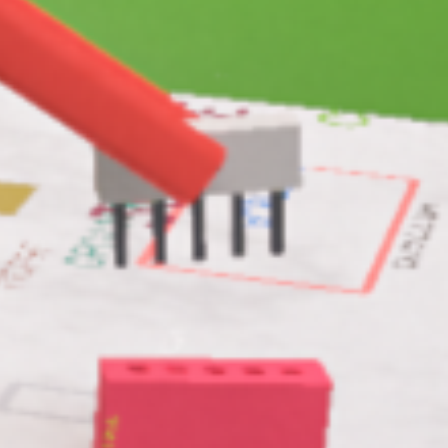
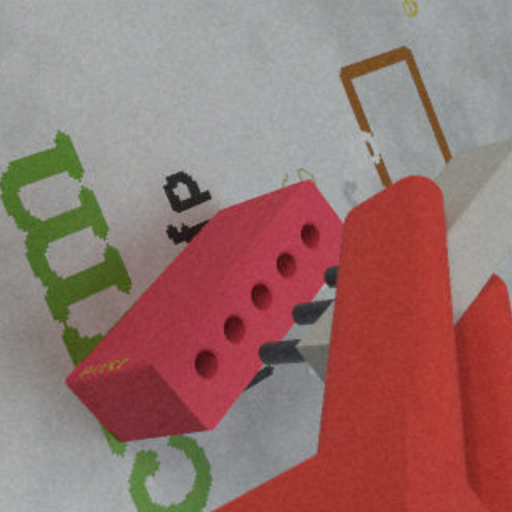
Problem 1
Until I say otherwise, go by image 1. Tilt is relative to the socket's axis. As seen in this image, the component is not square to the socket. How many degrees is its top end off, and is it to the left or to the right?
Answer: 6 degrees, to the left

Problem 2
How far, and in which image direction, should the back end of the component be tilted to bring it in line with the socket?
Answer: 6° to the right

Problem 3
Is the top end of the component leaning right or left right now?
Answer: Left

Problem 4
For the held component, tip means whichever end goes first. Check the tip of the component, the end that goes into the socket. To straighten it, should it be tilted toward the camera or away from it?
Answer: Toward the camera

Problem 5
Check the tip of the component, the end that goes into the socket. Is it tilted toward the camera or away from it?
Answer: Away from it

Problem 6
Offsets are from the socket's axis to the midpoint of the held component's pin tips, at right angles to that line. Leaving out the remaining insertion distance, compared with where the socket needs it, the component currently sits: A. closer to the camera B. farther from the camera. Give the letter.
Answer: B

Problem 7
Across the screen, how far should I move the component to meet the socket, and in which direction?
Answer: 5.2 mm to the right

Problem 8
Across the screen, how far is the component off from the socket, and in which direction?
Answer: 5.2 mm to the left

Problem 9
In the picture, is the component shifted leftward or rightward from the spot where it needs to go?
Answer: It's shifted leftward.
